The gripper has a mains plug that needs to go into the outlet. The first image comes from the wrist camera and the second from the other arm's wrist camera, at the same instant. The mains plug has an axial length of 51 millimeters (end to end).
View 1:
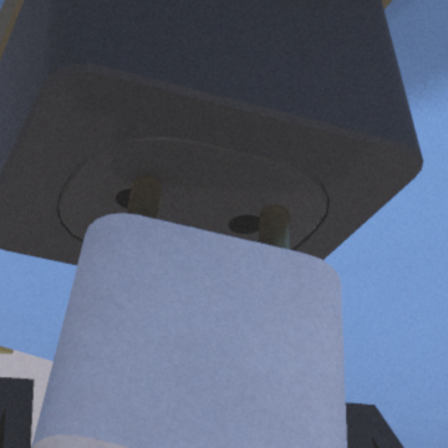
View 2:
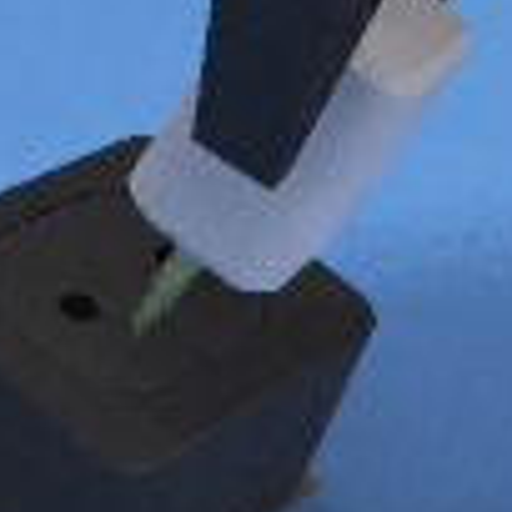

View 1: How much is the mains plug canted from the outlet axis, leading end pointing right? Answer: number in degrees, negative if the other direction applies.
7
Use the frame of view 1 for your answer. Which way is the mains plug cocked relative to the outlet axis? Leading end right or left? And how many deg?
Right, 7 deg
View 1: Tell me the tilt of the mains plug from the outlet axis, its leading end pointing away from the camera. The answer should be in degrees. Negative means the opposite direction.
11
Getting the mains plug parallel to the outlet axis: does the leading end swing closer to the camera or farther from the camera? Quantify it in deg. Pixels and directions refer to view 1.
Closer, 11 deg
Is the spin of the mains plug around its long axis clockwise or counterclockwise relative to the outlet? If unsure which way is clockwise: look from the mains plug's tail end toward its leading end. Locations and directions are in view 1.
Counterclockwise
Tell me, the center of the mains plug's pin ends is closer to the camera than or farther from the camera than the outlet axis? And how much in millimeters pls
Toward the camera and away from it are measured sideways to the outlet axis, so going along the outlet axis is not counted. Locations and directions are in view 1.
Closer, 6.6 mm
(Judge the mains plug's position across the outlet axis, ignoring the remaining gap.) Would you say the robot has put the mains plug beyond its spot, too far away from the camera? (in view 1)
No
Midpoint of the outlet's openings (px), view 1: (190, 211)
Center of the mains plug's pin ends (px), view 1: (211, 198)
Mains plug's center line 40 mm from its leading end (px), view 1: (183, 439)
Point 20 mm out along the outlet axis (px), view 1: (196, 329)
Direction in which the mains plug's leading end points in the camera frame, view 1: [0.22, -0.65, 0.73]
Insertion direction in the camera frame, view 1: [0.06, -0.79, 0.61]
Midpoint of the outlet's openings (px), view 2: (127, 282)
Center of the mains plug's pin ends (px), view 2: (171, 302)
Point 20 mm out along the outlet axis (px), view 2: (168, 168)
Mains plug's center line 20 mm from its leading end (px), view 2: (247, 192)
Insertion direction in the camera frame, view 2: [-0.33, 0.76, 0.57]
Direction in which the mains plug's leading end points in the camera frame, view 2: [-0.52, 0.73, 0.44]
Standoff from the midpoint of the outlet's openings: 2.2 mm
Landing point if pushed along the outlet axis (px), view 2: (166, 314)
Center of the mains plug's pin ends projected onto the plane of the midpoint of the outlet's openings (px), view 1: (210, 186)
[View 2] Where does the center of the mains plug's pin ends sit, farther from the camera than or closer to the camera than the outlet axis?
Closer
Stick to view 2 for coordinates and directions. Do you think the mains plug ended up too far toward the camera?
Yes
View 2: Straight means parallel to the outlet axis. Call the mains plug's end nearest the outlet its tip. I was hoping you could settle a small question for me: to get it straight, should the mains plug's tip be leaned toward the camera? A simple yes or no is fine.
No
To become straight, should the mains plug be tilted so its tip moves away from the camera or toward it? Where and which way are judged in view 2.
It should be tilted so its tip moves away from the camera.
